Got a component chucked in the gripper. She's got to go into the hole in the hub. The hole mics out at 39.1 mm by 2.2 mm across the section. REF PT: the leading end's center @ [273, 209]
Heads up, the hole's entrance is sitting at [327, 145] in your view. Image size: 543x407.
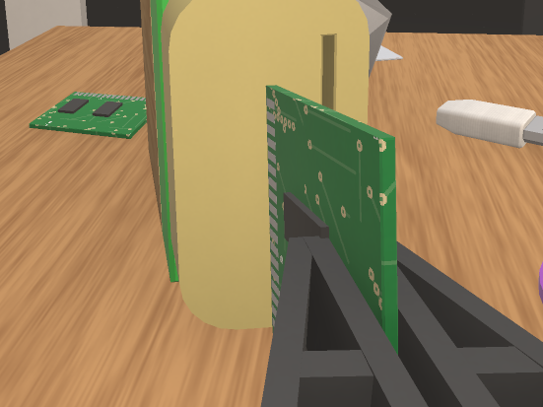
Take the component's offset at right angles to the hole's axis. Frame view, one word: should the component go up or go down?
up
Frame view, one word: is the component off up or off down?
down
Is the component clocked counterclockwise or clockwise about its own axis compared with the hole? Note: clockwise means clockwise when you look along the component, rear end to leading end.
clockwise
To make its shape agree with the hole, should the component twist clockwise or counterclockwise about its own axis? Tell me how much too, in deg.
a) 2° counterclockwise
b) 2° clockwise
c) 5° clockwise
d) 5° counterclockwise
a
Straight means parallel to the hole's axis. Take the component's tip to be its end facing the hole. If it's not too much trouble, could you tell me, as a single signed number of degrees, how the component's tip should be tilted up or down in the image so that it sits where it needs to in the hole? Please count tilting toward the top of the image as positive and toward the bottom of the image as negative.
+10°
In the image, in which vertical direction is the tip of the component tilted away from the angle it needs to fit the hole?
Down
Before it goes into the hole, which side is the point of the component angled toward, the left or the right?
It's angled toward the left.
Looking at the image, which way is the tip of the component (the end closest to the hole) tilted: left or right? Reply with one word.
left
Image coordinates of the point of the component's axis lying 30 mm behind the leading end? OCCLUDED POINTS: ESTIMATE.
[365, 306]
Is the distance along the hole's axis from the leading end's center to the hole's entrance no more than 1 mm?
no
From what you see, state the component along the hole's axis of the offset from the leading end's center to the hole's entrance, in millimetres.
13.6 mm
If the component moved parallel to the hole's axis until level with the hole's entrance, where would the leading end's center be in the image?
[253, 170]
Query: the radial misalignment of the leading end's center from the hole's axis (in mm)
13.4 mm
